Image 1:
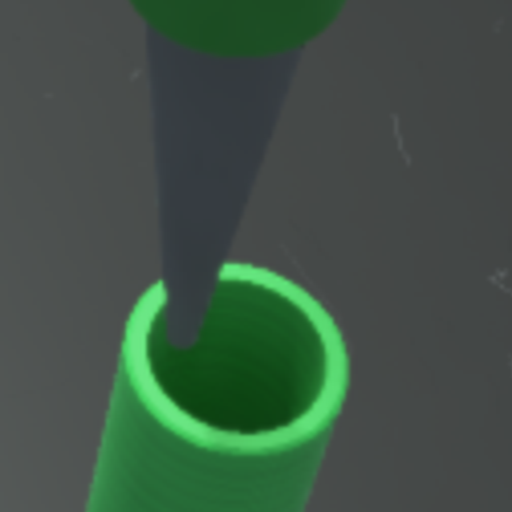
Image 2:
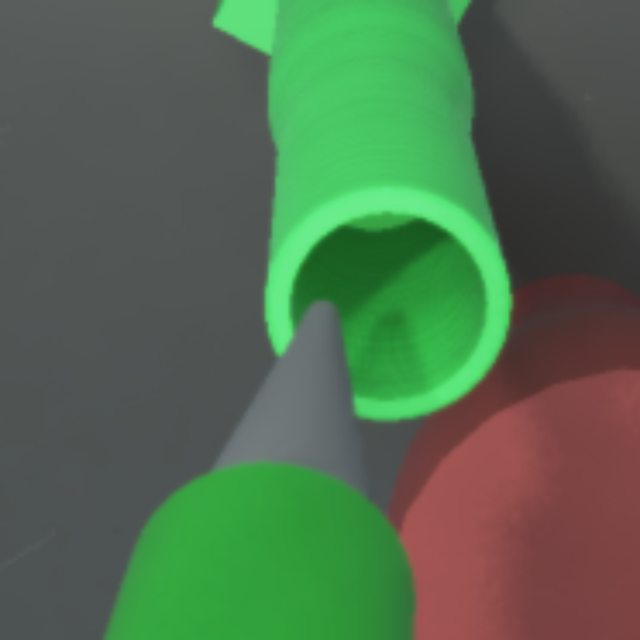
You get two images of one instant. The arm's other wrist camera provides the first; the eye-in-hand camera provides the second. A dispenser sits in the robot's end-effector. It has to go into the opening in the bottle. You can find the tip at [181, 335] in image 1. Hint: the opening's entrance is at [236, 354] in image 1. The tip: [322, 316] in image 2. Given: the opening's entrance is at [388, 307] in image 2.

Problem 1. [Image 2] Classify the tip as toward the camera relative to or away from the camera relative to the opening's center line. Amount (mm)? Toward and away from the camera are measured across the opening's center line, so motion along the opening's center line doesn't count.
0 mm

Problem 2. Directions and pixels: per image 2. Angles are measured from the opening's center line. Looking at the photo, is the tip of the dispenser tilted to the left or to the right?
To the right.

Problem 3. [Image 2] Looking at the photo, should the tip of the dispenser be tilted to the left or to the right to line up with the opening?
To the left.
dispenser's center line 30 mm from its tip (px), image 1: [213, 108]
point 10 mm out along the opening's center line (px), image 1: [256, 286]
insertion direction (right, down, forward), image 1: [0.01, 0.64, 0.77]
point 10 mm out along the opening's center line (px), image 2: [392, 354]
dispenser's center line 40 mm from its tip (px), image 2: [278, 553]
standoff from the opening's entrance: 3 mm
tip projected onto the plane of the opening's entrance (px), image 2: [322, 304]
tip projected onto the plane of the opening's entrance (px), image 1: [177, 353]
